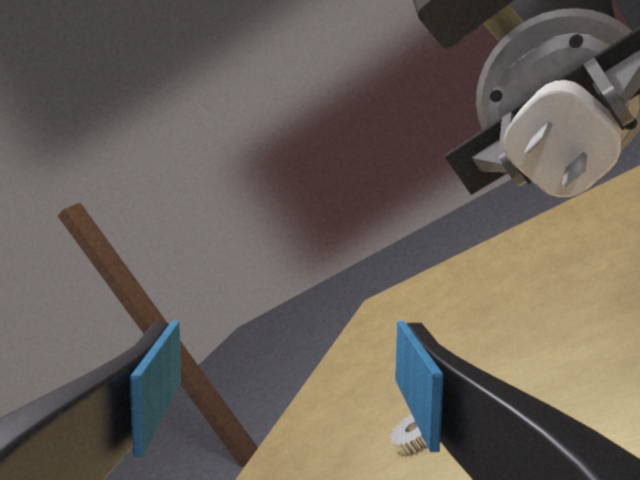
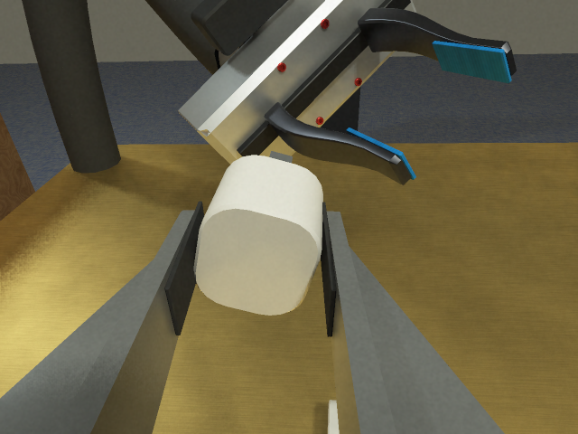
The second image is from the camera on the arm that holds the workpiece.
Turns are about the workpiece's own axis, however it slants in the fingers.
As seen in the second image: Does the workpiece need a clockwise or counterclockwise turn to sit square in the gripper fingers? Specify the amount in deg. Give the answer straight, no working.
Counterclockwise, 14°
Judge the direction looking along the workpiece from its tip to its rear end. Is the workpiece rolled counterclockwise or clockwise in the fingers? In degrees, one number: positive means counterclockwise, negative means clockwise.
14
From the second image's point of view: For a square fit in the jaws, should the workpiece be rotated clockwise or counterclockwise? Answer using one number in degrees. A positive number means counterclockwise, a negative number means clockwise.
14
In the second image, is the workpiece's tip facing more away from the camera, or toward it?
Away
